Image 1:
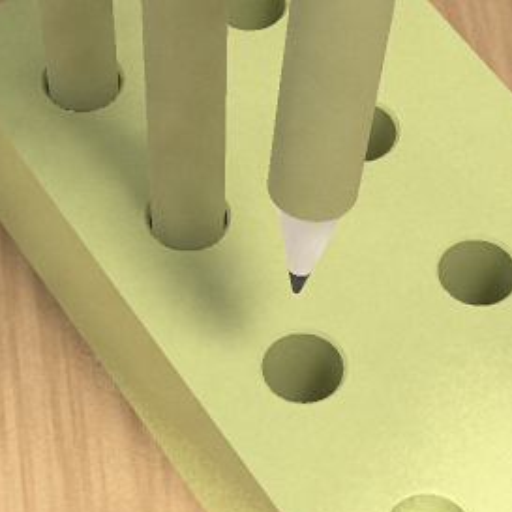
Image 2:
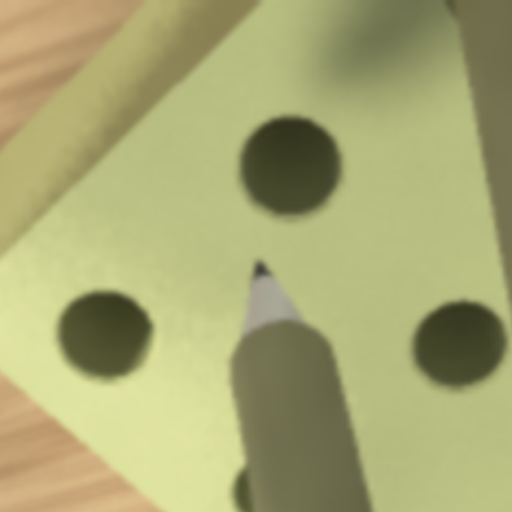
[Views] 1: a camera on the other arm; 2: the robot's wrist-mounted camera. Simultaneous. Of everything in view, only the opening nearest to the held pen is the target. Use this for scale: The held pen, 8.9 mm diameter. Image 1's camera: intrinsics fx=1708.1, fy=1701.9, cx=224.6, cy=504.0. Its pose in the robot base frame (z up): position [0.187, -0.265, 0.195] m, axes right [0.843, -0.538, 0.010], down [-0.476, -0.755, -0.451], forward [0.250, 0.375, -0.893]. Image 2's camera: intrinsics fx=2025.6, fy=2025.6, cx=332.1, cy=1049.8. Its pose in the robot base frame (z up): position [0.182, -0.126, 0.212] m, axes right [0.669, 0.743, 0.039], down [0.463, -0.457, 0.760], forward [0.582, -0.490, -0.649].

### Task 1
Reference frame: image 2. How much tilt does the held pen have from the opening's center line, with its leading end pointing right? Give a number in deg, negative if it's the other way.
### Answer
-6
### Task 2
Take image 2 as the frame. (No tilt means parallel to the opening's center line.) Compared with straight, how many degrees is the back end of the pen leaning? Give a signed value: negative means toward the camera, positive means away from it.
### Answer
+2°
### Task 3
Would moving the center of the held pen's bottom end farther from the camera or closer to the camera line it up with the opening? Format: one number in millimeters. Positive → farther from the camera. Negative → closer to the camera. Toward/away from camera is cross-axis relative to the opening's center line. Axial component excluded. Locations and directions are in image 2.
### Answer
1
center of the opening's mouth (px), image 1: [302, 365]
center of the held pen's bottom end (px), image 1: [296, 290]
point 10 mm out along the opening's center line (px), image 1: [307, 318]
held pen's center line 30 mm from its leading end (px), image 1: [330, 77]
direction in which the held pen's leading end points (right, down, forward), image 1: [-0.07, 0.53, 0.84]
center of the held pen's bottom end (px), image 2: [259, 265]
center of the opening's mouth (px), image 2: [291, 168]
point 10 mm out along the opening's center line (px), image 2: [293, 221]
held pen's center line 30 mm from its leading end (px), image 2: [305, 473]
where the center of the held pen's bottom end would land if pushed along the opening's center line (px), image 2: [256, 156]
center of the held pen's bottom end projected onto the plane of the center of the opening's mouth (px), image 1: [288, 387]
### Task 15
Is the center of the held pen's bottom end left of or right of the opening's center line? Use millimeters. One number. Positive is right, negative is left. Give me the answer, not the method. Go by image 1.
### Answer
-1
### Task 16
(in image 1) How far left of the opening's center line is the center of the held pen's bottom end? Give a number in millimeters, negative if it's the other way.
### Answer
1
